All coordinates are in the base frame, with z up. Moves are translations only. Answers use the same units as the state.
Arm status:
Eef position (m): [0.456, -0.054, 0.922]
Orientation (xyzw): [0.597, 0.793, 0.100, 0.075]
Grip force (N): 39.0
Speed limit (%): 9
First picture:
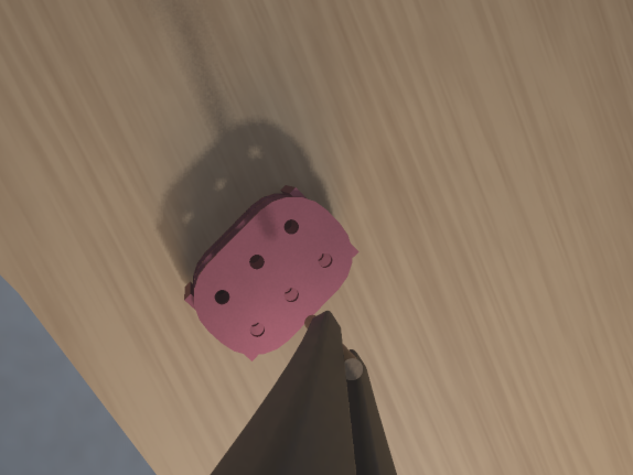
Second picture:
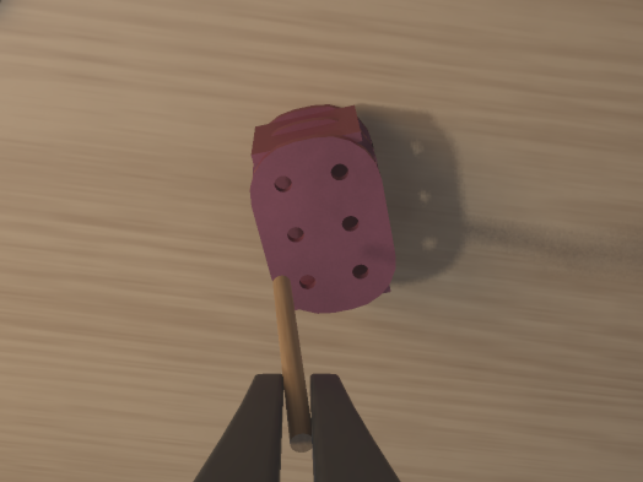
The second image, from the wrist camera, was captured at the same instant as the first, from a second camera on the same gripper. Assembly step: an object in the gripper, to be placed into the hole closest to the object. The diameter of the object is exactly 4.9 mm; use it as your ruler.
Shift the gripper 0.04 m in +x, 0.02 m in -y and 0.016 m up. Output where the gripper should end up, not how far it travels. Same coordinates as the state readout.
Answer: [0.496, -0.074, 0.938]
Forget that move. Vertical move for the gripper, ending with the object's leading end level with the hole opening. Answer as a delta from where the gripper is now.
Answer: [0.000, 0.000, -0.030]
